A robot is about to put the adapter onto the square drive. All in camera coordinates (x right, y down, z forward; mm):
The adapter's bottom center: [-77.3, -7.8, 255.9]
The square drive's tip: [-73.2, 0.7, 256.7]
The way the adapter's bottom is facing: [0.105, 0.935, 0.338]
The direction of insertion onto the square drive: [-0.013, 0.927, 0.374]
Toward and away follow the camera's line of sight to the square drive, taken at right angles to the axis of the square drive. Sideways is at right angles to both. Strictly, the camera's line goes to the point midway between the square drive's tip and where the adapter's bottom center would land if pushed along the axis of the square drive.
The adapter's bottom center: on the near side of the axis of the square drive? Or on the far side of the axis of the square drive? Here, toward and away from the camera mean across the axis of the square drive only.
far side

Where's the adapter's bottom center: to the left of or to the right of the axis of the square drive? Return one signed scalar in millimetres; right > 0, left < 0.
-3

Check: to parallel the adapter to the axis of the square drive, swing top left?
no

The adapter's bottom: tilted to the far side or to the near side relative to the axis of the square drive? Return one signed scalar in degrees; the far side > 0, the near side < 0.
-4
